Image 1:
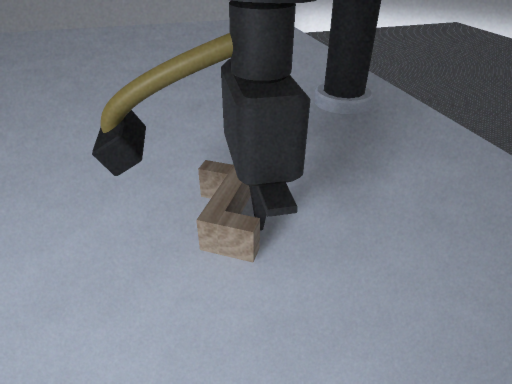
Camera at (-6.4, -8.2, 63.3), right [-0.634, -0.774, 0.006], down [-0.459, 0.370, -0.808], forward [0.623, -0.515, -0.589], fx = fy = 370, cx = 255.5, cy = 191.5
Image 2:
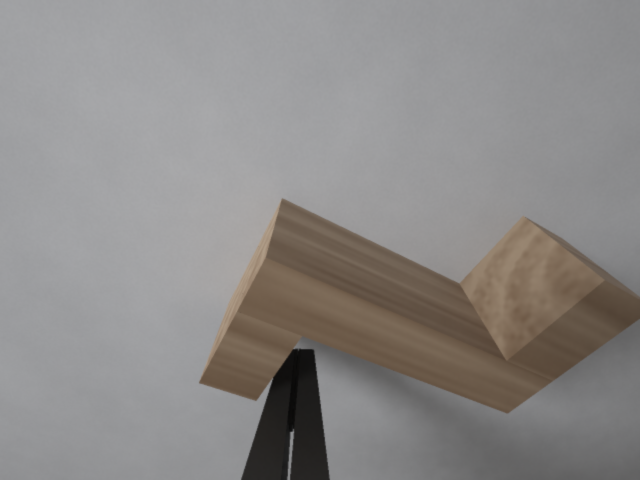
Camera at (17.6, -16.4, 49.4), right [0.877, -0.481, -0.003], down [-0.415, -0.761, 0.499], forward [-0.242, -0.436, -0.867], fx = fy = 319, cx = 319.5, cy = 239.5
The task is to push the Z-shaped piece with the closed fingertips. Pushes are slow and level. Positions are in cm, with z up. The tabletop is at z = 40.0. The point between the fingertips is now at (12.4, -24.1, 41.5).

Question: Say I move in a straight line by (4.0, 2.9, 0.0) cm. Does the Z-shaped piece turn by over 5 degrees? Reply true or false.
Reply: true
